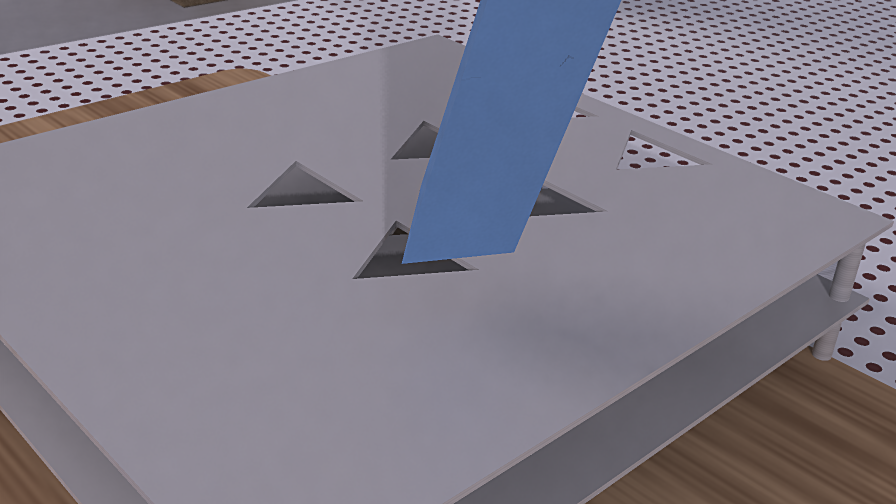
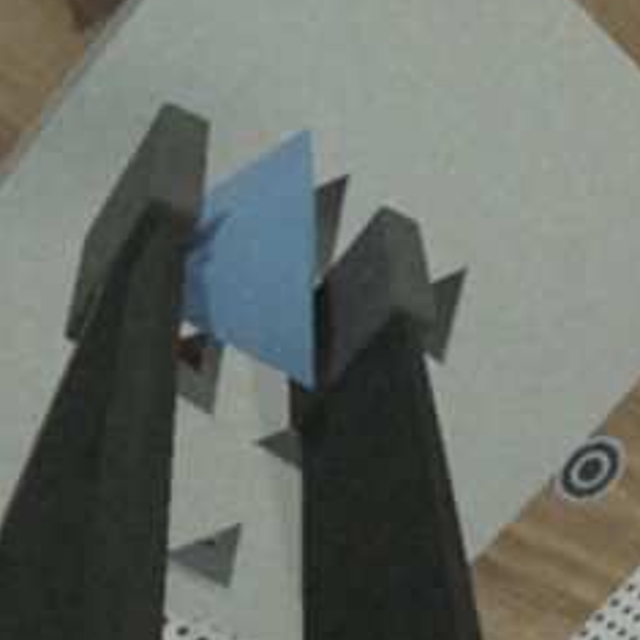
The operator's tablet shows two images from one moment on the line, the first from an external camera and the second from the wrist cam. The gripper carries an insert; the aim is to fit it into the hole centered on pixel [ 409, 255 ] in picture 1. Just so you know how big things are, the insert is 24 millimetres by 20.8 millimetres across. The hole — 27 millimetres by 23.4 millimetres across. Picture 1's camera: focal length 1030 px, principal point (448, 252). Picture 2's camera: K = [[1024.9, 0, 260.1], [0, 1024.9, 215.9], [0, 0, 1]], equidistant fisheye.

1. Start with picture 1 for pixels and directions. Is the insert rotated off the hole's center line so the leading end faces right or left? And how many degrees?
12 deg left

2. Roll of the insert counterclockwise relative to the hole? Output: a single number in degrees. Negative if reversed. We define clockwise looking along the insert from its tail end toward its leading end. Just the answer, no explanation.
11

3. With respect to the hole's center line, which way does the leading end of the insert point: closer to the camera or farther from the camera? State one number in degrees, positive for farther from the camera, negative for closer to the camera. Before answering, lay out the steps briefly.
If it were straight, the insert would be seen about 61° from end-on
It's seen about 49° from end-on
Its tail end leans 61 - 49 = 12° closer to the camera, so its leading end points farther from the camera
Answer: 12

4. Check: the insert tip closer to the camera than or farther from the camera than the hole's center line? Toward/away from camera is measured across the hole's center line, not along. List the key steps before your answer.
Picture 1: leading end at (446, 232), hole at (409, 255)
Picture 2: leading end at (279, 185), hole at (306, 226)
Let g be the gap along the axis, d the offset away from picture 1's camera, and s the offset to the right in picture 1
s ≈ 7.3 mm
In picture 1 it looks 4.7 mm out along the axis: 0.86 g + 0.51 d - 0.01 s = 4.7
In picture 2 it looks -9.8 mm out along the axis: 0.41 g + 0.83 d - 0.38 s = -9.8
Solving: g = 14.9 mm, d = -15.8 mm
Answer: closer
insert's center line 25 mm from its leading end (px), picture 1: (481, 132)
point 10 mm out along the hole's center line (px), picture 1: (410, 214)
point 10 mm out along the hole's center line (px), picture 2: (316, 242)
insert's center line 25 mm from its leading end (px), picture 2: (274, 203)
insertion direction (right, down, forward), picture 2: [-0.18, -0.33, 0.93]
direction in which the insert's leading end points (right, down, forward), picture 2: [0.06, -0.15, 0.99]
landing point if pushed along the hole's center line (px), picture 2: (265, 164)
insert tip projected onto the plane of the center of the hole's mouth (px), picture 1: (442, 297)

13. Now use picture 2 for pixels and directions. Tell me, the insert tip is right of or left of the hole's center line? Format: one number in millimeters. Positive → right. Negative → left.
-9.2

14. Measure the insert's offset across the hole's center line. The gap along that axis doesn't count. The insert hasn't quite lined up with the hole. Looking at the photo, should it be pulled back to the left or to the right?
It should be pulled back to the right.
